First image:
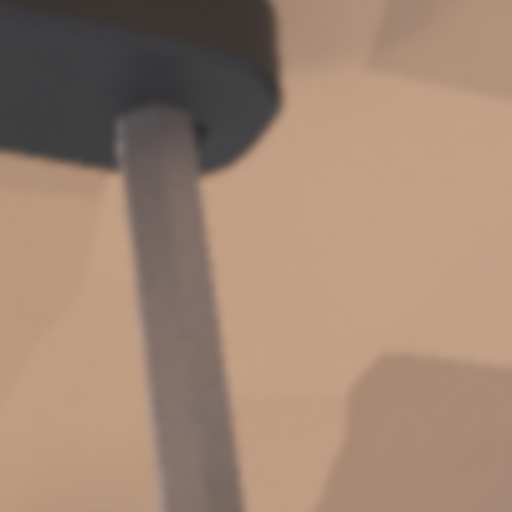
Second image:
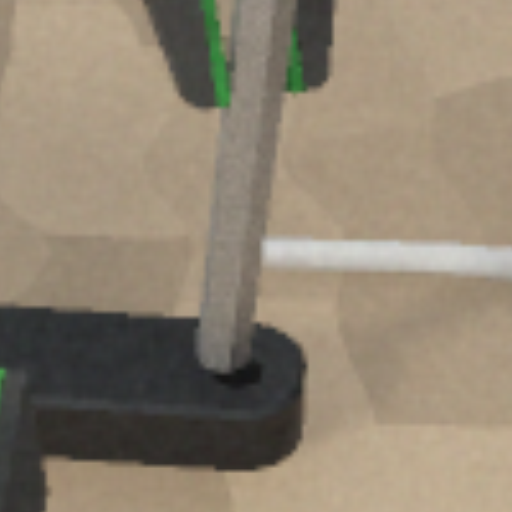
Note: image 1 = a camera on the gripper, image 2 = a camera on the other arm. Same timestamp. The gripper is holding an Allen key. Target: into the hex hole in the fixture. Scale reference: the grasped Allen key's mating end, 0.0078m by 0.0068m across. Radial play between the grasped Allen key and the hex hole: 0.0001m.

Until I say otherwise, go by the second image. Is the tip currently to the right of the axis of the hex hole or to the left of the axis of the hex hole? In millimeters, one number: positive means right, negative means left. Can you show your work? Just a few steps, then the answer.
Tip at [221, 358], hex hole at [237, 371]
Gap along the axis ≈ 0.5 mm
Pushed straight in, it lands at [221, 361]
Its miss has a component of 15.6 px left
Scale that way ≈ 7.03 px/mm
Offset = 15.6 / 7.03 = 2.2 mm
Final answer: -2.2
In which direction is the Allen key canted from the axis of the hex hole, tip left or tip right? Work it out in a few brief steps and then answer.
Tip at [221, 358]
50 mm back along its center line: [259, 40]
If it were straight, that would be at [222, 35]
The difference has a component of 37.8 px right
At about 8.18 px/mm, that's 37.8 / 8.18 = 4.6 mm
Its tail end leans asin(4.6 / 50) = 5° that way, so its tip points left
Final answer: Left
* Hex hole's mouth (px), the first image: [168, 133]
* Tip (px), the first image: [153, 121]
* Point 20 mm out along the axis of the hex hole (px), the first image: [174, 316]
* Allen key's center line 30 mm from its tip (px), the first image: [189, 411]
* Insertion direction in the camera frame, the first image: [-0.03, -0.92, 0.38]
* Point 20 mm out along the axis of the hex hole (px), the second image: [238, 253]
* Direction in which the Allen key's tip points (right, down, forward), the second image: [-0.14, 0.72, 0.68]
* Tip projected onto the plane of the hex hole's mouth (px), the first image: [152, 117]
